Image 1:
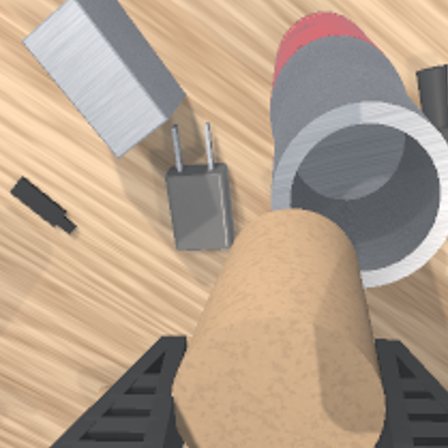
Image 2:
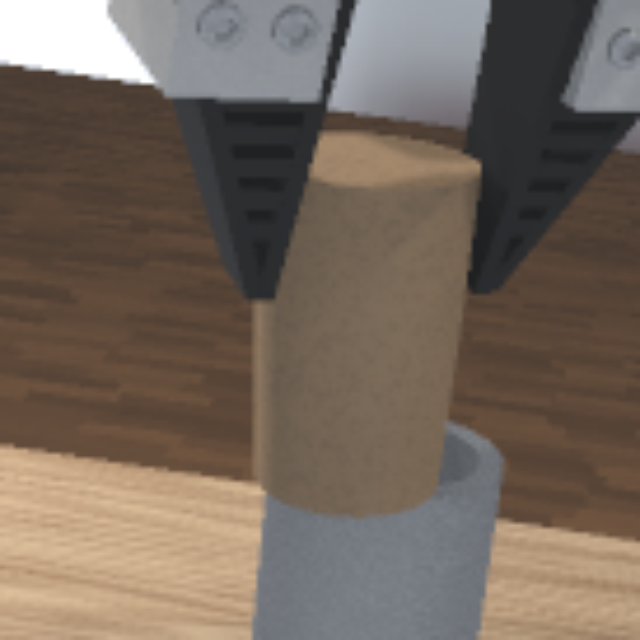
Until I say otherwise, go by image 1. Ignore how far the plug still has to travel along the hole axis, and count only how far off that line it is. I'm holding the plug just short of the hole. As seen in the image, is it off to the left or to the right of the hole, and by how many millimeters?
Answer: To the left, 14.4 mm
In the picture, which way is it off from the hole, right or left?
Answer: left
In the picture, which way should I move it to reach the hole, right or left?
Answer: right
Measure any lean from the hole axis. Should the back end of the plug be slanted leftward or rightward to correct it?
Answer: It should be slanted rightward.
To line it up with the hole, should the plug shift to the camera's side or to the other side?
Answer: the camera's side
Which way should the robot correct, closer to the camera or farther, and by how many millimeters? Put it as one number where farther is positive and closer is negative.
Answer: -10.1 mm
